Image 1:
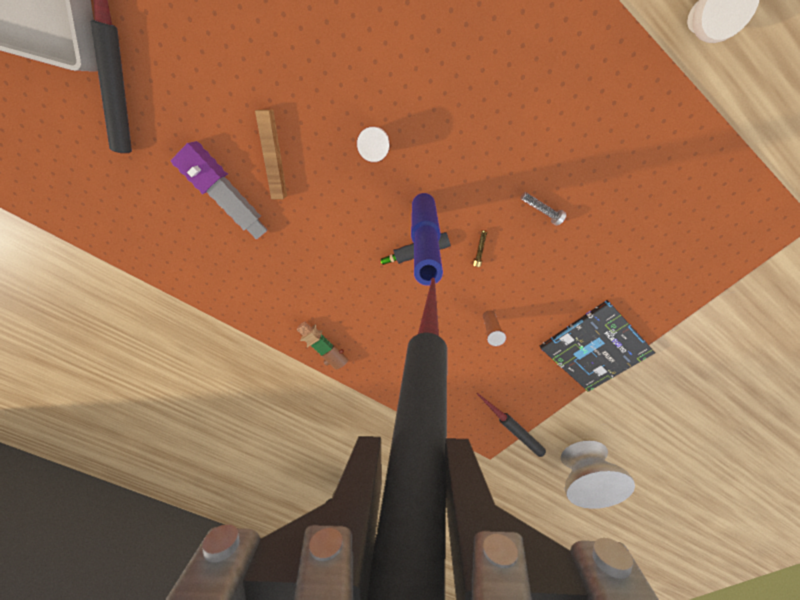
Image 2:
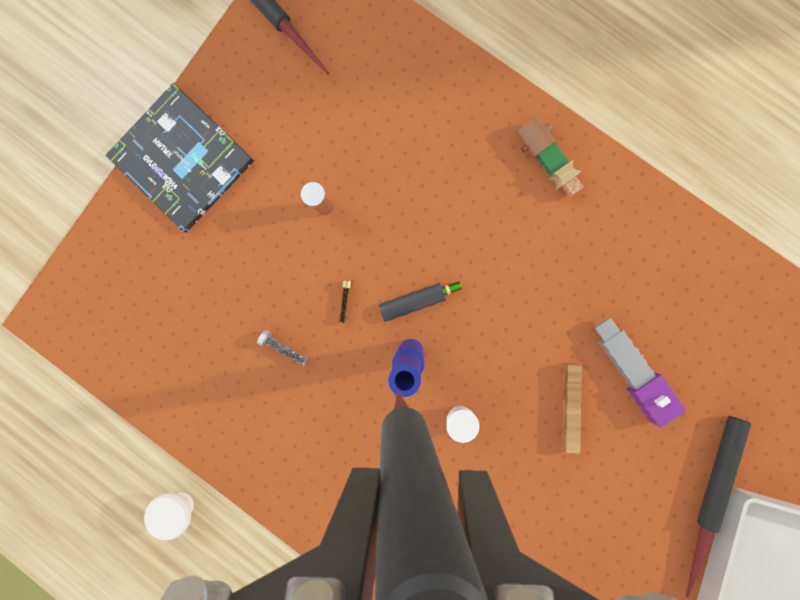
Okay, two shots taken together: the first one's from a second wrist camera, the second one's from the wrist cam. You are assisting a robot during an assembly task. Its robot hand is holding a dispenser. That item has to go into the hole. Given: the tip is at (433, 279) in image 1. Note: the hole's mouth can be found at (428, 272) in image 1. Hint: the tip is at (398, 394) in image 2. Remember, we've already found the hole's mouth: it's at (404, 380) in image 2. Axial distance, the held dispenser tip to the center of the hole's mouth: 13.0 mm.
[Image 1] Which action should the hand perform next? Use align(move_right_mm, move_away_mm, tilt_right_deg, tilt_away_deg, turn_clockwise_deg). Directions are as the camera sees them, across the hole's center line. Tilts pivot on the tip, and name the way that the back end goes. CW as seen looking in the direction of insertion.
align(-2.0, 2.8, 5, 1, 0)
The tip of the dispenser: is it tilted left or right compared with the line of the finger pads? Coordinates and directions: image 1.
right
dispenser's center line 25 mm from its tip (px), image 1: (430, 309)
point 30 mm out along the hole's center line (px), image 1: (430, 305)
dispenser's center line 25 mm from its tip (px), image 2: (401, 409)
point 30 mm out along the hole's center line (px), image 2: (401, 395)
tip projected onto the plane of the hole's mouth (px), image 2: (400, 387)
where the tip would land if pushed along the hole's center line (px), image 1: (432, 267)
